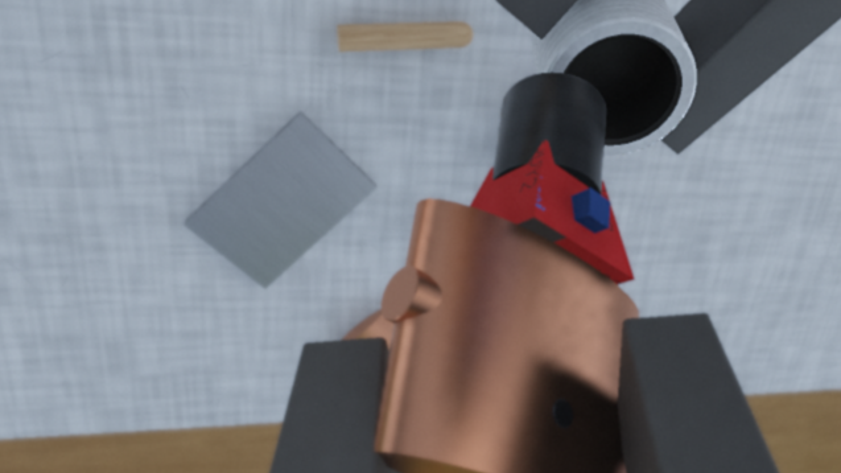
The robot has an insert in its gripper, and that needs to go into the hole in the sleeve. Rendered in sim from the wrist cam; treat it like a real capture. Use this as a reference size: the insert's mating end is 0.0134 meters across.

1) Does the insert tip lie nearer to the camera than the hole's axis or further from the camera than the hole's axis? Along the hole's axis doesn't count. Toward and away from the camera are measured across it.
Nearer
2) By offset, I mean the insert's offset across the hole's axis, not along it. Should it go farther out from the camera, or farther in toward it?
Farther out from the camera, 3 mm.
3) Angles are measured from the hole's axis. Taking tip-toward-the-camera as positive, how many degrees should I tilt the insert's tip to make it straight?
-18 degrees
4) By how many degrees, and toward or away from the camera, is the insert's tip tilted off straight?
18 degrees, toward the camera.
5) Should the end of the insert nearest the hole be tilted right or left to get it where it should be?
left
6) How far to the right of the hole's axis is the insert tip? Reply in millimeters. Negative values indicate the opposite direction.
-9
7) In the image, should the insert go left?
No
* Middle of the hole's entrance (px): x=619, y=92
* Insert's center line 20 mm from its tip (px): x=540, y=240
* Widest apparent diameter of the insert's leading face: 99 px
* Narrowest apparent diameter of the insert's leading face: 63 px
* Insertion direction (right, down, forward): [-0.02, -0.67, 0.74]
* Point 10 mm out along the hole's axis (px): x=632, y=133
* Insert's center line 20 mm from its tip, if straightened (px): x=572, y=198
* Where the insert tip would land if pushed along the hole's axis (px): x=551, y=92
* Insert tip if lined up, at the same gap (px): x=623, y=106
